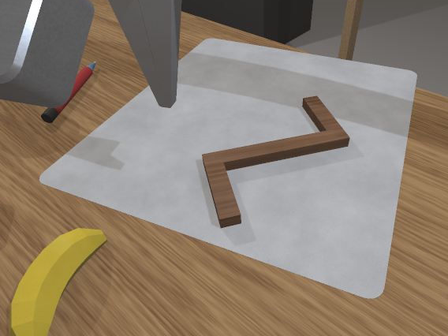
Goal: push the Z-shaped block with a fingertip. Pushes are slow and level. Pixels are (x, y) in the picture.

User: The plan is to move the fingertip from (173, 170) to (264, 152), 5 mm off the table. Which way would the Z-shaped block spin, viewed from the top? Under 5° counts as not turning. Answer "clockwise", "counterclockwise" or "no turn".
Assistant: no turn
